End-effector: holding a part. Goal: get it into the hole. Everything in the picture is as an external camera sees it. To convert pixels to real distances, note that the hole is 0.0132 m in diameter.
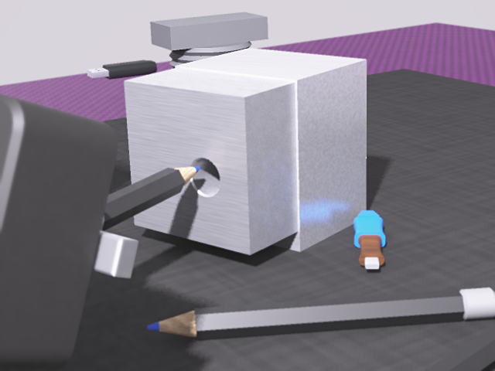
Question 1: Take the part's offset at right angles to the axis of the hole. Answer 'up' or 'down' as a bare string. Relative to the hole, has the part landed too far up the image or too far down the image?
up
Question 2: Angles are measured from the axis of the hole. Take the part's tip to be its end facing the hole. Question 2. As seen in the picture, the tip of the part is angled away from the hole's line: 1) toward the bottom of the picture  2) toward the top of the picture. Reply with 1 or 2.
2
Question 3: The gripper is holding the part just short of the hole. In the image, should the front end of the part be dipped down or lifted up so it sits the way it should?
down
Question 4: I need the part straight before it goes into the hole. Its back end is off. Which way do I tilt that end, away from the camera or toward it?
Away from the camera.
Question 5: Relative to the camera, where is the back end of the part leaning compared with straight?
Toward the camera
